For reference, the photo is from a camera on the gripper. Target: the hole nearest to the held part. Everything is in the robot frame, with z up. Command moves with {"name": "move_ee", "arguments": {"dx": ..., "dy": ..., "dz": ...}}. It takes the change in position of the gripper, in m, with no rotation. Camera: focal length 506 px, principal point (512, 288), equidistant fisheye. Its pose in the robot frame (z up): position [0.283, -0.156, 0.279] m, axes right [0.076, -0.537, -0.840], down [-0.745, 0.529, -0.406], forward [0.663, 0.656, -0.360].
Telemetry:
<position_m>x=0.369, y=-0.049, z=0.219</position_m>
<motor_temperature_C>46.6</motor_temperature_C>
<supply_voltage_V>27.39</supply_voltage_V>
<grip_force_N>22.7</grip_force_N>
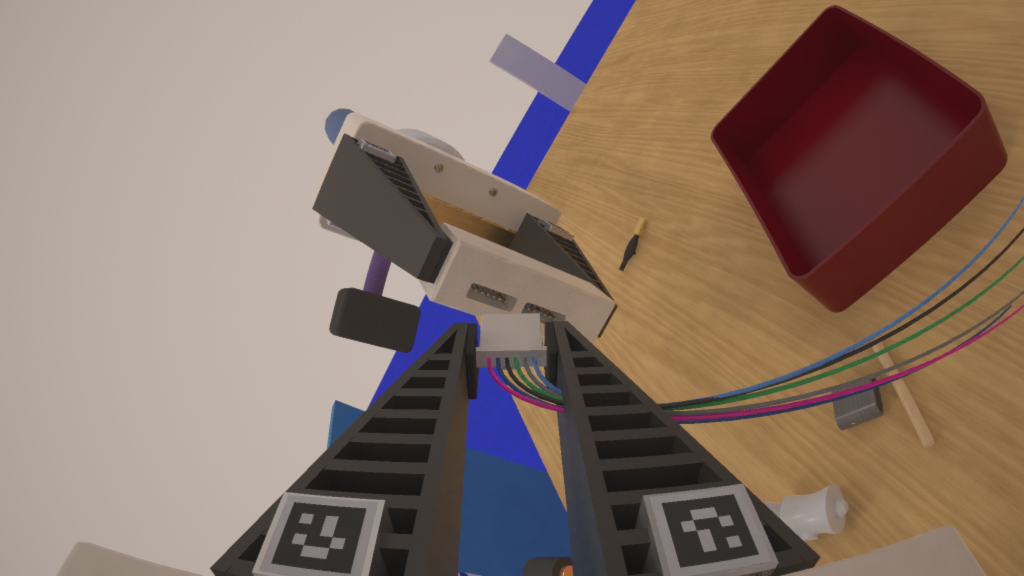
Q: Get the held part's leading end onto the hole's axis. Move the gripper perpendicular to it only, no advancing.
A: {"name": "move_ee", "arguments": {"dx": 0.000, "dy": 0.000, "dz": 0.000}}

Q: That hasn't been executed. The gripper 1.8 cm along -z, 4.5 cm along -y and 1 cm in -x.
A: {"name": "move_ee", "arguments": {"dx": -0.010, "dy": -0.045, "dz": -0.018}}
